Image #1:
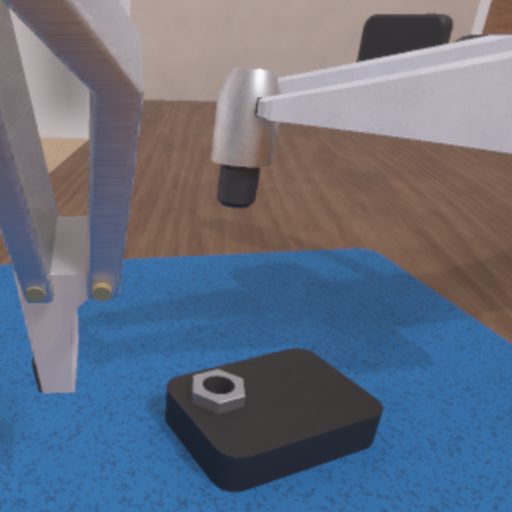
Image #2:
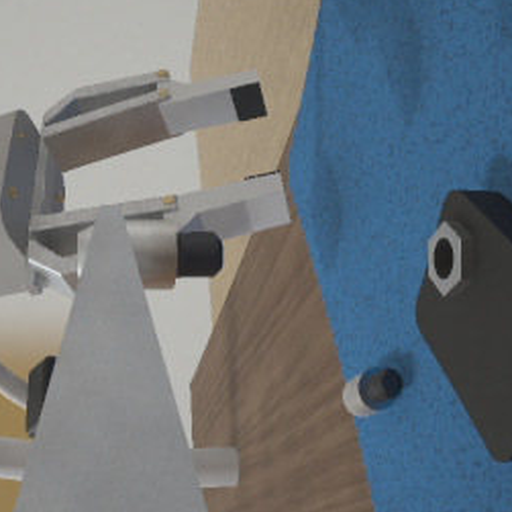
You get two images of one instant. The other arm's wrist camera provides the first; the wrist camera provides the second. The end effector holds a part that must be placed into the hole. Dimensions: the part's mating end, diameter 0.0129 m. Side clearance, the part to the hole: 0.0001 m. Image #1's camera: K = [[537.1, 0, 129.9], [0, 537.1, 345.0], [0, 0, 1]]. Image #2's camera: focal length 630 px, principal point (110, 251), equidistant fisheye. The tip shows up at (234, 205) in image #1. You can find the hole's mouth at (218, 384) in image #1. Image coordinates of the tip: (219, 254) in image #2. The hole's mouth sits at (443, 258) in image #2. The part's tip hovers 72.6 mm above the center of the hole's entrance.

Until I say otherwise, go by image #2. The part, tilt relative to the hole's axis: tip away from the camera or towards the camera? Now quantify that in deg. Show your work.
If it were straight, the part would be seen about 80° from end-on
It's seen about 76° from end-on
Its tail end leans 80 - 76 = 4° towards the camera, so its tip points away from the camera
Answer: away, 4 degrees
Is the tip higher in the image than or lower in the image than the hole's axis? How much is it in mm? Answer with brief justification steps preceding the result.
Tip at (219, 254), hole at (443, 258)
Gap along the axis ≈ 72.6 mm
Pushed straight in, it lands at (443, 254)
Its miss has a component of 4.2 px up in the image
Scale that way ≈ 3.22 px/mm
Offset = 4.2 / 3.22 = 1.3 mm
Answer: higher, 1.3 mm
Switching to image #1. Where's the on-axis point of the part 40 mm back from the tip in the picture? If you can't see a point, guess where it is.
(253, 70)
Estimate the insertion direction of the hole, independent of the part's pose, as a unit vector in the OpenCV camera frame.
[-0.01, 0.86, 0.51]
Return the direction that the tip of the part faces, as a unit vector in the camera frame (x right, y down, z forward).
[-0.05, 0.88, 0.47]
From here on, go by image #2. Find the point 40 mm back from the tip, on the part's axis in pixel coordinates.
(78, 255)
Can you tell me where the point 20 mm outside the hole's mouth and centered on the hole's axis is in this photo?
(388, 258)
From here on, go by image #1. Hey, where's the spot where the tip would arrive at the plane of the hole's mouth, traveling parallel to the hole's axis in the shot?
(216, 383)
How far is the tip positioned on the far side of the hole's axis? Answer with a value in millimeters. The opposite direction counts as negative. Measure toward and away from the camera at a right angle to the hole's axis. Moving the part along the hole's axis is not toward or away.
+0.7
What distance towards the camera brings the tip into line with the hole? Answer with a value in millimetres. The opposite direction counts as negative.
+0.7
